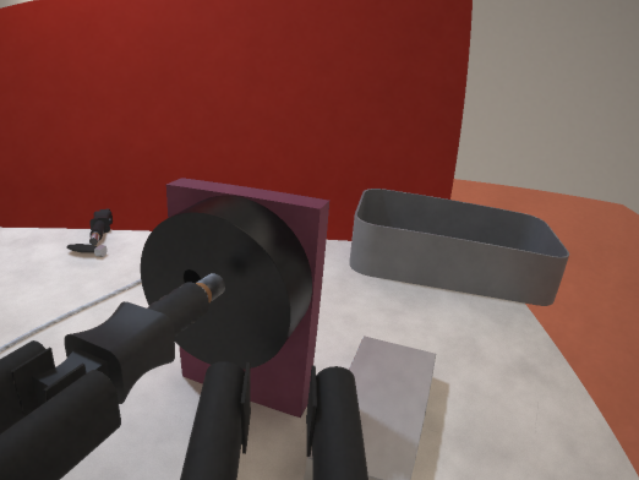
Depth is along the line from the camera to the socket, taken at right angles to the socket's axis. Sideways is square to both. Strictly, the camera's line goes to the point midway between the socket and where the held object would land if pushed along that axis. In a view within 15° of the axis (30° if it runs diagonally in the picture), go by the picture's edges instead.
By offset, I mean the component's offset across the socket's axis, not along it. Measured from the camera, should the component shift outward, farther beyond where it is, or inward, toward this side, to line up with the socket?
Outward
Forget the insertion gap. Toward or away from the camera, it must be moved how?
Away from the camera
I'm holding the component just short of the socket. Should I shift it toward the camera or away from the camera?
I should shift it away from the camera.
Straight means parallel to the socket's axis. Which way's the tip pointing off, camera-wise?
Away from the camera.
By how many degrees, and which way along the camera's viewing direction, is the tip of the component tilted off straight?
5° away from the camera
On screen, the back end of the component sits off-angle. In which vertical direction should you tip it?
Down
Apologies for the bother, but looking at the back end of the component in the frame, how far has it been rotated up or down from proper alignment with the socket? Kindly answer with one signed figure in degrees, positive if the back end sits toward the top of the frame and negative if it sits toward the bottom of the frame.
+4°
